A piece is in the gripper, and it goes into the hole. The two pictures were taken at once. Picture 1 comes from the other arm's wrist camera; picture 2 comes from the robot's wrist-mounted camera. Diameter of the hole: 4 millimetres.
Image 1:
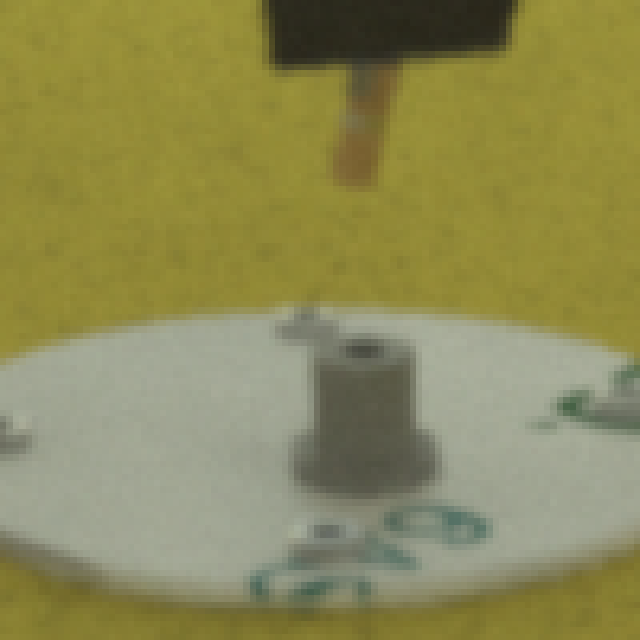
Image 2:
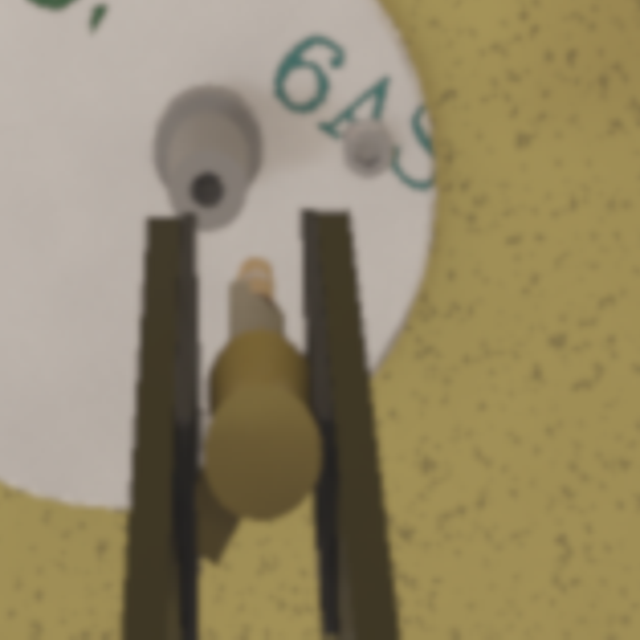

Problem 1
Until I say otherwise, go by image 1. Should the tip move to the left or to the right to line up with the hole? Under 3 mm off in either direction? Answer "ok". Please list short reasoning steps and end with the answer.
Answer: Tip at [351, 182], hole at [363, 350]
Gap along the axis ≈ 16.6 mm
Pushed straight in, it lands at [354, 368]
Its miss has a component of 8.8 px to the left
Scale that way ≈ 11.79 px/mm
Offset = 8.8 / 11.79 = 0.7 mm
=> ok
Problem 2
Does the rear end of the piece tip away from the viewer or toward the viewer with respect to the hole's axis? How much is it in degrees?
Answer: 1° toward
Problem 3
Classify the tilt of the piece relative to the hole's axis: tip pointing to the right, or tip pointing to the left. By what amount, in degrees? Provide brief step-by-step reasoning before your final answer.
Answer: Tip at [351, 182]
10 mm back along its center line: [376, 69]
If it were straight, that would be at [350, 66]
The difference has a component of 26.4 px to the right
At about 12.14 px/mm, that's 26.4 / 12.14 = 2.2 mm
Its rear end leans asin(2.2 / 10) = 13° that way, so its tip points to the left
=> 13° left
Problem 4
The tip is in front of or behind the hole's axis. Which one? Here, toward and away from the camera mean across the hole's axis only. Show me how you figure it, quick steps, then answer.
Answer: Image 1: tip at [351, 182], hole at [363, 350]
Image 2: tip at [255, 276], hole at [207, 190]
Let g be the gap along the axis, d the offset away from image 1's camera, and s the offset to the right in image 1
s ≈ -0.8 mm
In image 1 it looks 14.1 mm out along the axis: 0.95 g + 0.32 d = 14.1
In image 2 it looks 4.9 mm across the axis (right is positive): -0.99 d - 0.14 s = 4.9
Solving: g = 16.5 mm, d = -4.8 mm
=> in front
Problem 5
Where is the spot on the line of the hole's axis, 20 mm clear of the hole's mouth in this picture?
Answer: [359, 127]
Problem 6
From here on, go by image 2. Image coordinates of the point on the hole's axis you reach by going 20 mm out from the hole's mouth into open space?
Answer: [206, 295]
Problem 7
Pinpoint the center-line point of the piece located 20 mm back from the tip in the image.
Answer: [258, 349]
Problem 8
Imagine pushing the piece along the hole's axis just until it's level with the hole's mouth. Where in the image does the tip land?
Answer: [252, 191]
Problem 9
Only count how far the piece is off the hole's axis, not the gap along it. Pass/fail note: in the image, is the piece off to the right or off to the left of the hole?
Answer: Off to the right
